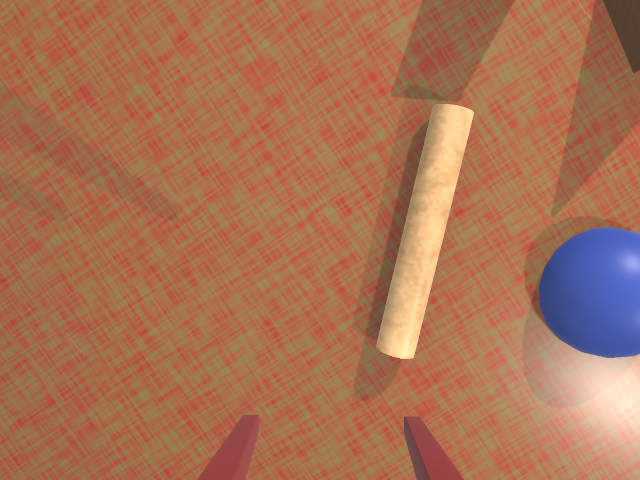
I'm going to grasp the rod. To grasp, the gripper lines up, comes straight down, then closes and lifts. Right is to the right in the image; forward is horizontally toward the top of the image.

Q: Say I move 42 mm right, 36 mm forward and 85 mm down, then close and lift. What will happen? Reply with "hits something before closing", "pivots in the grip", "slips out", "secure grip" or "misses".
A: secure grip

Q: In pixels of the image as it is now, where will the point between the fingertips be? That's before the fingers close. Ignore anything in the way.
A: (422, 256)

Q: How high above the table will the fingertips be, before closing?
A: 7 mm

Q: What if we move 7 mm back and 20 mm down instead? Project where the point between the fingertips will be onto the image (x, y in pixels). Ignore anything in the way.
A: (331, 413)
